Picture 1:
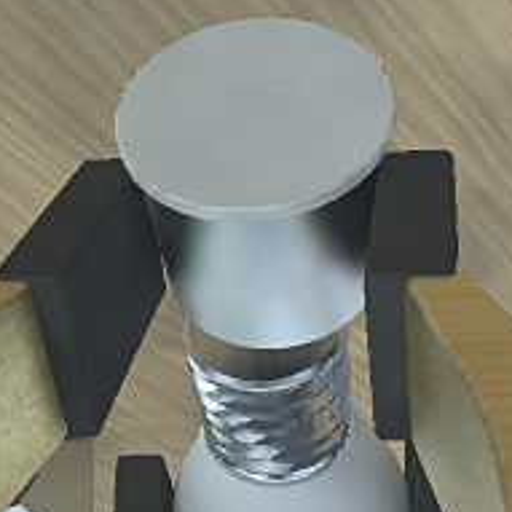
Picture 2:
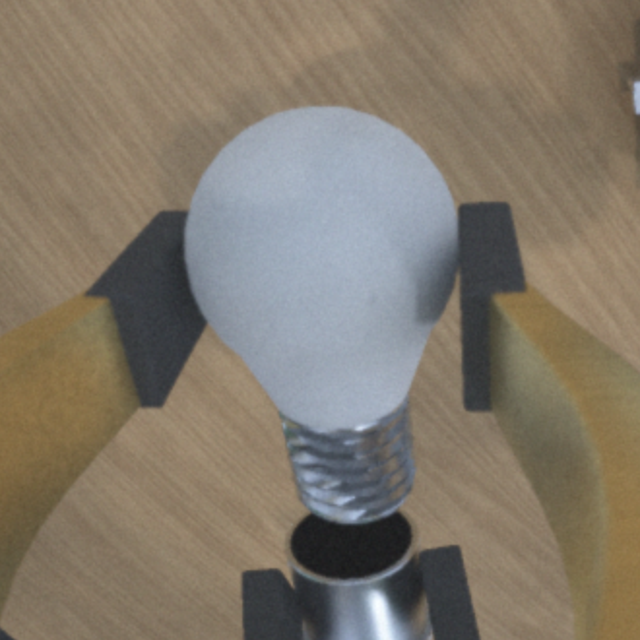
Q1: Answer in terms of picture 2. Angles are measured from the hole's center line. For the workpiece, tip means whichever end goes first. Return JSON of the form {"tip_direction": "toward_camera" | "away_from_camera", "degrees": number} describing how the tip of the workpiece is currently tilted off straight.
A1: {"tip_direction": "away_from_camera", "degrees": 8}
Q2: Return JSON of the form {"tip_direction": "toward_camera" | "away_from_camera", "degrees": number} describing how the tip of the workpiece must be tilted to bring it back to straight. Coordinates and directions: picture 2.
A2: {"tip_direction": "toward_camera", "degrees": 8}
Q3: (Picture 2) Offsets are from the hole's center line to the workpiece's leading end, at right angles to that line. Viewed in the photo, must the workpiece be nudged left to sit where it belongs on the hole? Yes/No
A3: Yes
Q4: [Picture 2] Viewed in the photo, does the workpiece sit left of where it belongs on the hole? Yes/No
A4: No
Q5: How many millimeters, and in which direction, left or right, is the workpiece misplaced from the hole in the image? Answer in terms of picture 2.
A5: 3.1 mm, right
